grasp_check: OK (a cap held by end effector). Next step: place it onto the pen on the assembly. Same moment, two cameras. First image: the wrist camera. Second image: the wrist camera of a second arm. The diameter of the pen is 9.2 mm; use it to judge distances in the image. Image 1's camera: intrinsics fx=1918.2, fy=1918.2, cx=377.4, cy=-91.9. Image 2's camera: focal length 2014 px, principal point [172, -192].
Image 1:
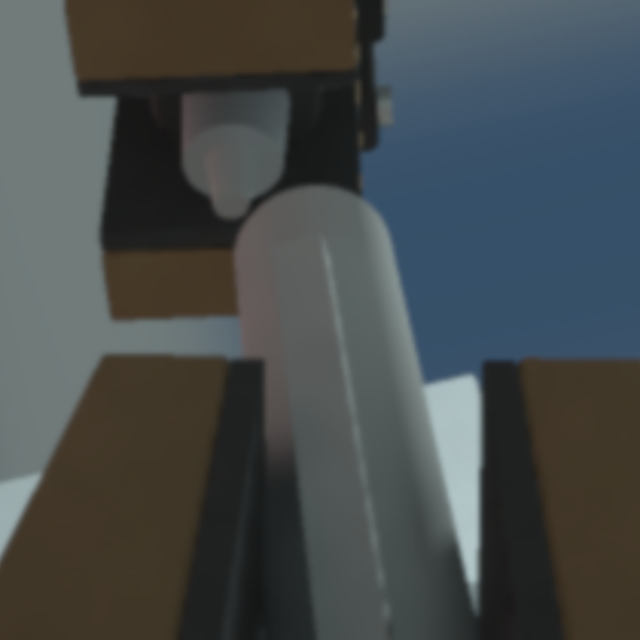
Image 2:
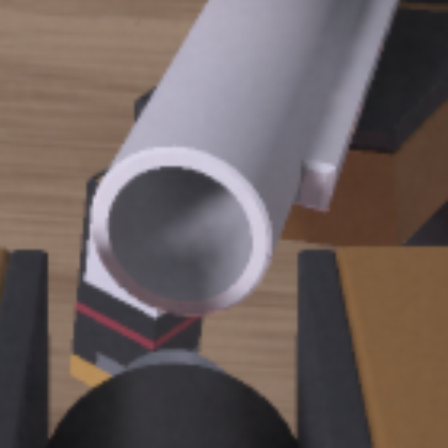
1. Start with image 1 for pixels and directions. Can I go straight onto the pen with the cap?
No. Swing the cap's rear end 4 deg left and 14 deg away from the camera, pivoting on its leading end. Shift the cap 7 mm left and 1 mm away from the camera. Then guide it straight on.
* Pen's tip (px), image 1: [231, 205]
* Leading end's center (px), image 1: [312, 253]
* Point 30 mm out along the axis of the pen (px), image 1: [216, 508]
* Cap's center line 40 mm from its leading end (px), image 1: [366, 604]
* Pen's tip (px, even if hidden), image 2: [172, 373]
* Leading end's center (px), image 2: [179, 234]
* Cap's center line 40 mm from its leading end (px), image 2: [287, 10]
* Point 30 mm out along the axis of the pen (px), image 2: [172, 192]
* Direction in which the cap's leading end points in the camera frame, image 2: [-0.23, 0.27, -0.94]
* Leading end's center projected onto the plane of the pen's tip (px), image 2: [179, 274]
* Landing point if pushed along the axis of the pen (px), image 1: [312, 198]
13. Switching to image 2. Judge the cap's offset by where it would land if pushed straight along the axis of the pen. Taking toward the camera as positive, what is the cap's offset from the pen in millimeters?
7 mm
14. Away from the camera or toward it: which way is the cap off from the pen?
toward
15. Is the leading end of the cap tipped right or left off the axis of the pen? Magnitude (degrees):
Left, 13 deg
